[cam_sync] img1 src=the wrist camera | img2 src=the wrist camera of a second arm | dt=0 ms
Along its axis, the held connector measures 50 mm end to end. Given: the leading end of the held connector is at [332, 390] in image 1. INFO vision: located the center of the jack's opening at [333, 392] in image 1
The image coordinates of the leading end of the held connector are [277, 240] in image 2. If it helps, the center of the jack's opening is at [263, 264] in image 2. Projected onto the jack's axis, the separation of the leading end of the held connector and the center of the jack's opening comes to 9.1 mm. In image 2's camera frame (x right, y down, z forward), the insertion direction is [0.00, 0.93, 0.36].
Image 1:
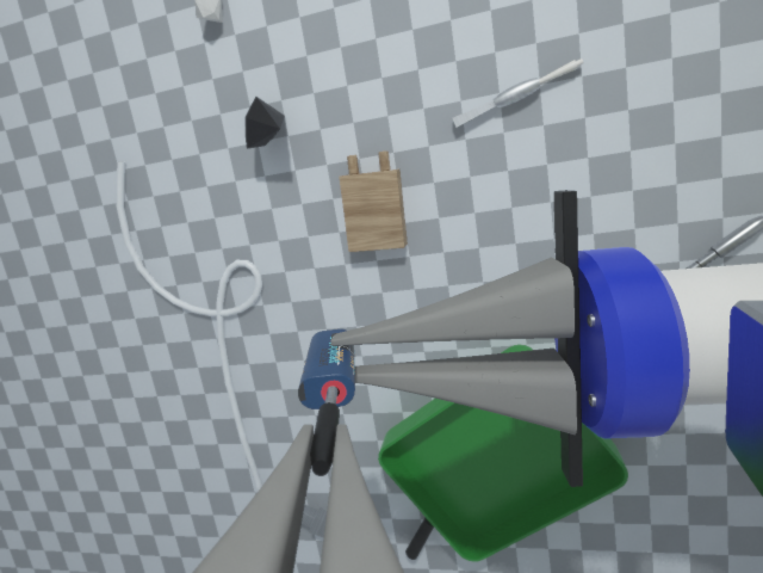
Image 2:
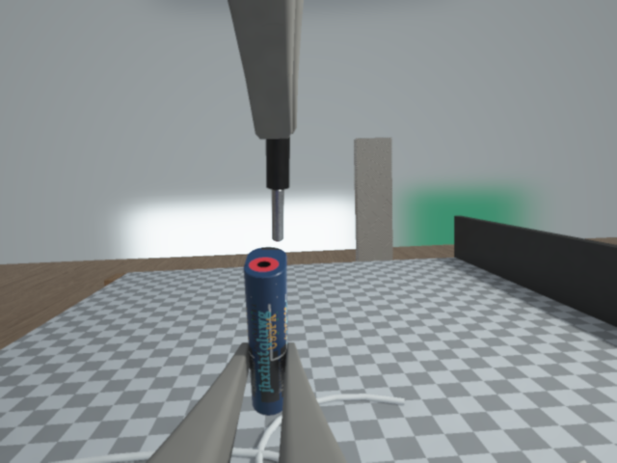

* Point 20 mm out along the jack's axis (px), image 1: [331, 416]
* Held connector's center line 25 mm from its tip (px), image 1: [327, 422]
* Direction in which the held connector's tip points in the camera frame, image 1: [-0.02, -0.16, 0.99]
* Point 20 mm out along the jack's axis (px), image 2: [261, 208]
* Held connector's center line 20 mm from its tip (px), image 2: [277, 180]
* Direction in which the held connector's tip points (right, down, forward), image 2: [-0.02, 0.94, 0.35]
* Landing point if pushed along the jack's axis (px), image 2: [278, 265]
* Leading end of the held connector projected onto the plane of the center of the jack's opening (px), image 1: [333, 380]

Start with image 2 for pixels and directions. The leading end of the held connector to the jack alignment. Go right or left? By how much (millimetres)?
4.8 mm left

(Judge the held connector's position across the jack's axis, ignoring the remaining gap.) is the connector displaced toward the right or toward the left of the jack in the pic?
toward the right

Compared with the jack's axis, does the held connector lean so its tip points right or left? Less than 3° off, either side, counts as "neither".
neither

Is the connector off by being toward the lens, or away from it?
Toward the lens, 0.8 mm.

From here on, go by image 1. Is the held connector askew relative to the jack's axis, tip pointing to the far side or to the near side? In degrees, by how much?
1.1° to the far side
